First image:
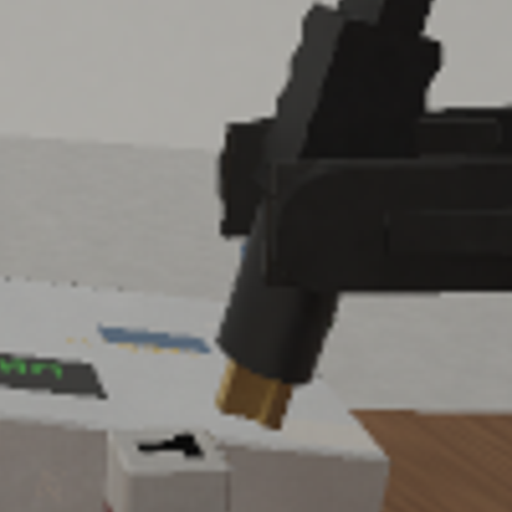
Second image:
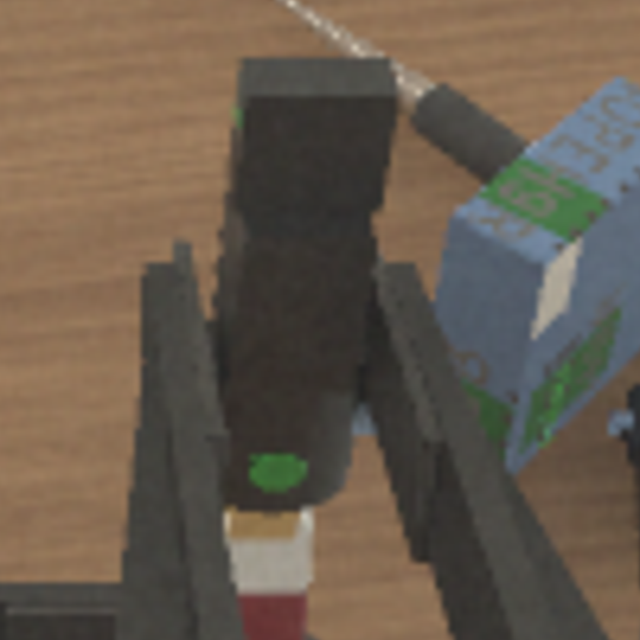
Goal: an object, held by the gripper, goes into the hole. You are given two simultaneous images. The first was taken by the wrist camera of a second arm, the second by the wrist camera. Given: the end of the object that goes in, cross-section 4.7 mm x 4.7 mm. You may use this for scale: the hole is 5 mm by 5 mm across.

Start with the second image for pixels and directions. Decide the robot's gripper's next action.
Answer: Swing the object's back end 3° left and 15° farther from the camera, pivoting on its tip. Move the object 1 mm left and 6 mm farther from the camera. Then slide it straight in.
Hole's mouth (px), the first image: [168, 446]
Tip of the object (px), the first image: [244, 414]
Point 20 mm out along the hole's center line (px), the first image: [180, 207]
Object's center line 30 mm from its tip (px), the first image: [366, 53]
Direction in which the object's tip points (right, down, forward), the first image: [-0.25, 0.92, 0.30]
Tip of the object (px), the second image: [258, 512]
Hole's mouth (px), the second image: [248, 488]
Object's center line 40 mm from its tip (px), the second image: [315, 105]
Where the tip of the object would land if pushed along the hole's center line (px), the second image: [257, 541]
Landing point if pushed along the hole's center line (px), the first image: [242, 444]
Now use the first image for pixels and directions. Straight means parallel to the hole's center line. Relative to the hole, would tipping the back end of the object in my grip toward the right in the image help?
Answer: No
